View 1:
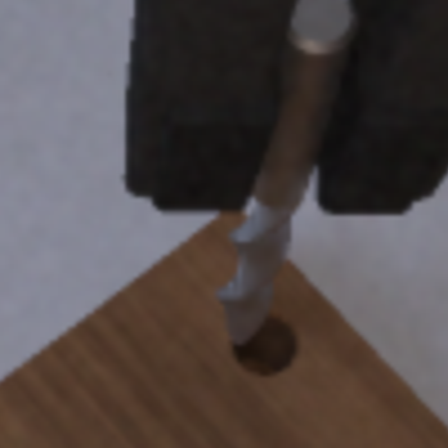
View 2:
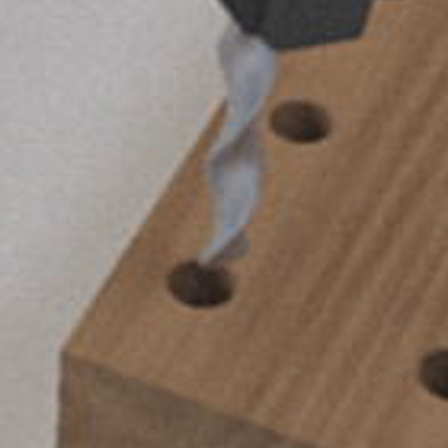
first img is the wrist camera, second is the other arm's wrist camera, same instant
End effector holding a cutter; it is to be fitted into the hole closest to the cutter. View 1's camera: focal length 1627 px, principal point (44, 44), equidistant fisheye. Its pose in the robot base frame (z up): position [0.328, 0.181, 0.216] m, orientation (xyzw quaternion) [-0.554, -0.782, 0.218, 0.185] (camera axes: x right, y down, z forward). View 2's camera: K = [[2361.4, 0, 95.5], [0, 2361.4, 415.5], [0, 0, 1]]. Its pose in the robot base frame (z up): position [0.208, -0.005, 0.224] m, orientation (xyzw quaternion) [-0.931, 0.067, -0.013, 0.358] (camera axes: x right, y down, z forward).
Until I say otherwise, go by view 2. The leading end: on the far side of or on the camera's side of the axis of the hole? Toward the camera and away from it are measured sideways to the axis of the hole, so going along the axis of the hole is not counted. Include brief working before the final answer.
View 2: leading end at (224, 255), hole at (202, 281)
View 1: leading end at (237, 319), hole at (265, 344)
Let g be the gap along the axis, d the offset away from view 2's camera, and s the offset to the right in view 2
s ≈ 2.3 mm
In view 2 it looks 3.2 mm out along the axis: 0.69 g + 0.72 d = 3.2
In view 1 it looks -4.2 mm across the axis (right is positive): 0.98 d - 0.21 s = -4.2
Solving: g = 8.6 mm, d = -3.8 mm
Answer: Camera's side
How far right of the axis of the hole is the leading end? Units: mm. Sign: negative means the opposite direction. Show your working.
Leading end at (224, 255), hole at (202, 281)
Gap along the axis ≈ 8.5 mm
Pushed straight in, it lands at (218, 306)
Its miss has a component of 19.2 px right
Scale that way ≈ 8.52 px/mm
Offset = 19.2 / 8.52 = 2.3 mm
Answer: 2.3
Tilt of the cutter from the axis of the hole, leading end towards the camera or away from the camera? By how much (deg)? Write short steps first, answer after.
If it were straight, the cutter would be seen about 44° from end-on
It's seen about 44° from end-on
Its tail end leans 44 - 44 = 0°
Answer: 0°
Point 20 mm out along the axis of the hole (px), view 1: (285, 284)
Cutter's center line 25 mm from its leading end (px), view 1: (260, 237)
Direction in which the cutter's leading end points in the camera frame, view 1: [0.01, 0.51, 0.86]
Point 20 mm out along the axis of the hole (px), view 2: (215, 157)
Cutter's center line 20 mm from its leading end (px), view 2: (239, 126)
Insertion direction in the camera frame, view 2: [-0.04, 0.65, 0.76]
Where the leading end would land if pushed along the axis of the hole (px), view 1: (230, 343)
